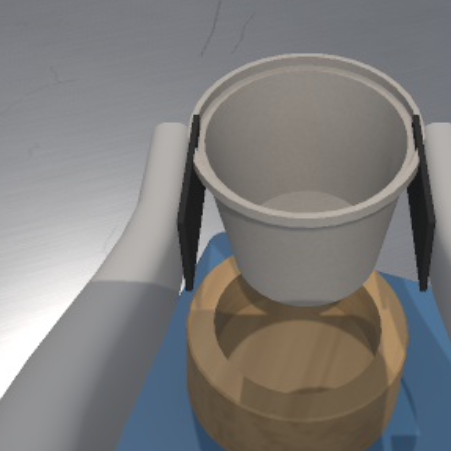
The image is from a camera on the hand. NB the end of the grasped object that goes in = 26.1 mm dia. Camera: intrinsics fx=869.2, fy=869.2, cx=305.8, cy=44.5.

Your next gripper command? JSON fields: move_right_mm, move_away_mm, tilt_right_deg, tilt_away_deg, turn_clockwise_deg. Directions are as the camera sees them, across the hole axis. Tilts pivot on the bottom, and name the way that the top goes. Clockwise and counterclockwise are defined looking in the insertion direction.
{"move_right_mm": 0.0, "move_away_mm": 0.1, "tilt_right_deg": 4, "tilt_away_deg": 6, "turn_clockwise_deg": 0}
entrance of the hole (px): (298, 320)
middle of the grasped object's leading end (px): (306, 244)
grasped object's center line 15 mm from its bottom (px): (306, 188)
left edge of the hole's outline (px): (215, 311)
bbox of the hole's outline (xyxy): [214, 257, 381, 393]
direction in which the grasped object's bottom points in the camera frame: [0.00, 0.78, 0.62]
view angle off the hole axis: 40°
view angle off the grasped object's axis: 39°
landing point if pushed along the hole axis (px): (298, 320)
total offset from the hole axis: 0.1 mm
